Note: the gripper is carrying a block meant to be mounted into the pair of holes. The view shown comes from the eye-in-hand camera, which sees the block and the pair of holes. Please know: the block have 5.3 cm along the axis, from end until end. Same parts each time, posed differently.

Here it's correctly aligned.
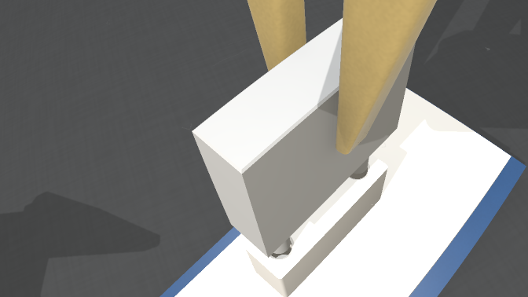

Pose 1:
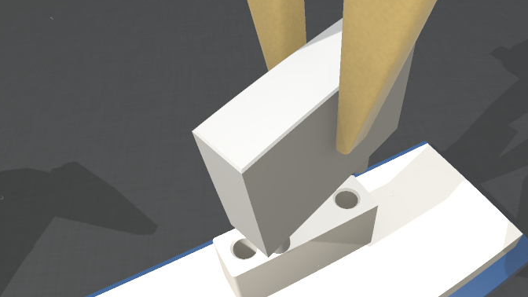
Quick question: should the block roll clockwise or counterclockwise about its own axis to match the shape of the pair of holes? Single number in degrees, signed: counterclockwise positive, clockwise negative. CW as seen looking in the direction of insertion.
-17
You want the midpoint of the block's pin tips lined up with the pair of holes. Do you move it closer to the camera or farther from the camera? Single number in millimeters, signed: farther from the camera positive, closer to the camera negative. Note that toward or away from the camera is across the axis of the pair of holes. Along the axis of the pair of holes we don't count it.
-4.2

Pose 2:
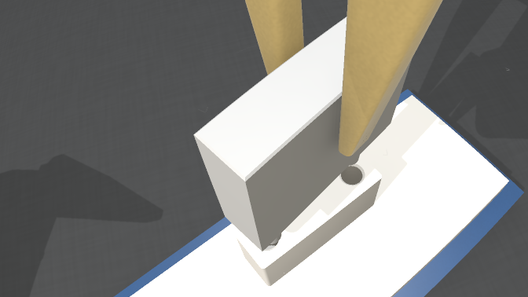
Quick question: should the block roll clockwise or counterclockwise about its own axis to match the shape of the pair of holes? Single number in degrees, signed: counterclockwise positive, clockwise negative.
-8
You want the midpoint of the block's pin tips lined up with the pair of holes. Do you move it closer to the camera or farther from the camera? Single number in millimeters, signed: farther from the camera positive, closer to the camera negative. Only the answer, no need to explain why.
0.1

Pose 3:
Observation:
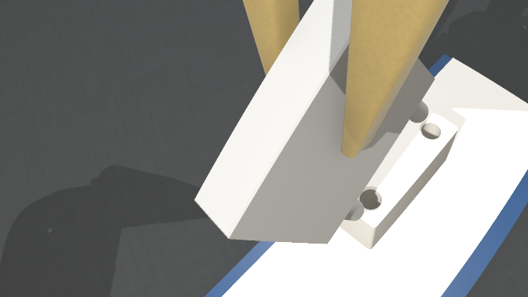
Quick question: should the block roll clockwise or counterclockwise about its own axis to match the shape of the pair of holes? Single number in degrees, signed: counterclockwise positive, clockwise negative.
2
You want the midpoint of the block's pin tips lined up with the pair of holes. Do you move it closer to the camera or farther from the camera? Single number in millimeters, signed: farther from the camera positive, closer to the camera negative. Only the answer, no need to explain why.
8.7
